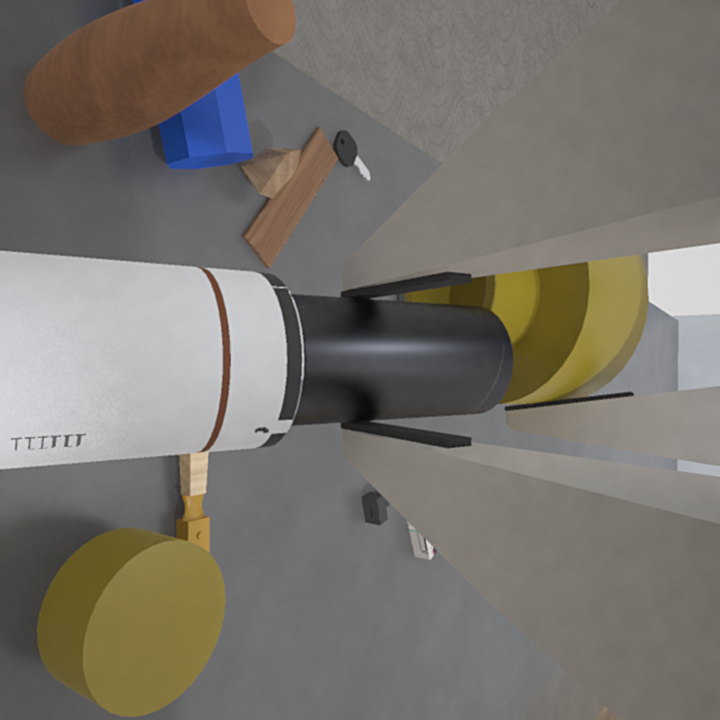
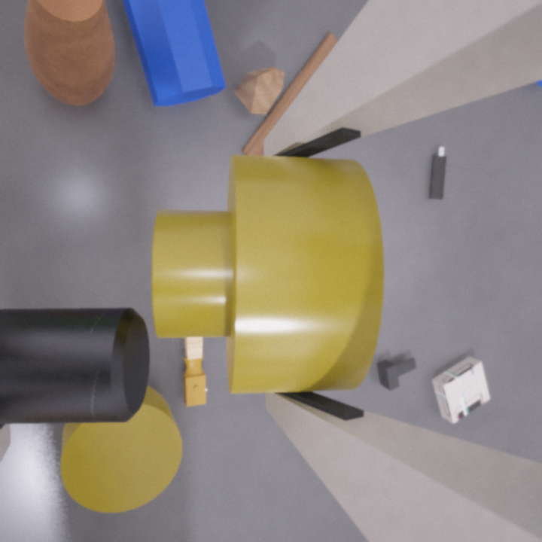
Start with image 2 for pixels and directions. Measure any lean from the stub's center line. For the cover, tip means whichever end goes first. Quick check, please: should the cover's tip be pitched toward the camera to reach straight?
No

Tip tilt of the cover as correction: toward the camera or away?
As correction, the tip should be tilted 7° away from the camera.

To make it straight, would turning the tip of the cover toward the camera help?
No

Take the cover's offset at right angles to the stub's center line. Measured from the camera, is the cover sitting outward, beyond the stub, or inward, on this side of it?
Outward

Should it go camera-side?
Yes.

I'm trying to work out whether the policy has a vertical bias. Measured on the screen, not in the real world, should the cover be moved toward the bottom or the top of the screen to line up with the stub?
Bottom

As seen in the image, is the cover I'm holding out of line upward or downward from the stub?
upward
